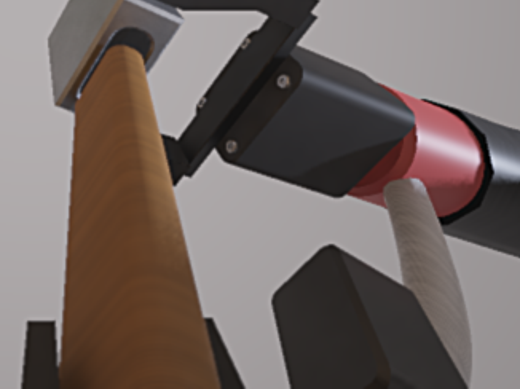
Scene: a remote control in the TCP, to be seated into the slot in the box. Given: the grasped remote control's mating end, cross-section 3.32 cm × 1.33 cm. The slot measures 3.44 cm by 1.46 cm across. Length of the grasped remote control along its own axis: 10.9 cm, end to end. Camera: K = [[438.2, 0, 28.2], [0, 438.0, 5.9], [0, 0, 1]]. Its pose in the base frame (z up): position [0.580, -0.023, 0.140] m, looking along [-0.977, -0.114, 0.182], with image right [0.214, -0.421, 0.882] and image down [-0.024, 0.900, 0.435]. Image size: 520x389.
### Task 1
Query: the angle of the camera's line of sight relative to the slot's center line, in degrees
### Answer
34.4
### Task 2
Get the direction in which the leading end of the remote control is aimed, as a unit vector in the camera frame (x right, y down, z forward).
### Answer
[0.13, -0.35, 0.93]
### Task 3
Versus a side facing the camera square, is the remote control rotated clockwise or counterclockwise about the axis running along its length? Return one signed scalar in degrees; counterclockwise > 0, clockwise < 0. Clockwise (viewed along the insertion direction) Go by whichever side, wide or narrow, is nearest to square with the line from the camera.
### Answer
-31.8
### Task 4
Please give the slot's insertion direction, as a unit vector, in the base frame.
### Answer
[-0.88, -0.47, -0.02]
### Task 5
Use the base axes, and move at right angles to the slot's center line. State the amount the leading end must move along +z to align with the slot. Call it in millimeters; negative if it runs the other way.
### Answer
0
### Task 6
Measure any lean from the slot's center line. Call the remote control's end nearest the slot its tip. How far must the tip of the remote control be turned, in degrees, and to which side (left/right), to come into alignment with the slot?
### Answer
6.4 degrees, left
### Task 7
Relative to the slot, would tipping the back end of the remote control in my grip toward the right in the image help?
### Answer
Yes
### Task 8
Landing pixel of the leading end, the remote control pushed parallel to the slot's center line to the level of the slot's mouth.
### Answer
(107, 82)
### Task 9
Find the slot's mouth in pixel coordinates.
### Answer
(115, 70)
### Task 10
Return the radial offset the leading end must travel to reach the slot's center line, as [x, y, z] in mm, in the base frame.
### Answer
[2.6, -4.8, -0.2]
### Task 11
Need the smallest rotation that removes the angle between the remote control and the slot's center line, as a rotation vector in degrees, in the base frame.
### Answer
[4, -8, -1]
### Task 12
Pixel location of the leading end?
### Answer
(107, 84)
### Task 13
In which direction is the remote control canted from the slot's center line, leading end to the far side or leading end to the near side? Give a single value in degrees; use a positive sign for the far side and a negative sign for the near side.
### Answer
6.2
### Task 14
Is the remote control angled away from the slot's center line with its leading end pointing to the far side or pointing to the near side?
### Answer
Far side
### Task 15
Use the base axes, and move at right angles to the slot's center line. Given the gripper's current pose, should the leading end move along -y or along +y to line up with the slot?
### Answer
-y
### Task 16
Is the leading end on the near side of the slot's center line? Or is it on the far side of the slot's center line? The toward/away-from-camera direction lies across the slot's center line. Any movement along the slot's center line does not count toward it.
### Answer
Far side
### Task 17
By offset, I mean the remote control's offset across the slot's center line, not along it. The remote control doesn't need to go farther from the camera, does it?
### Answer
No, it doesn't.
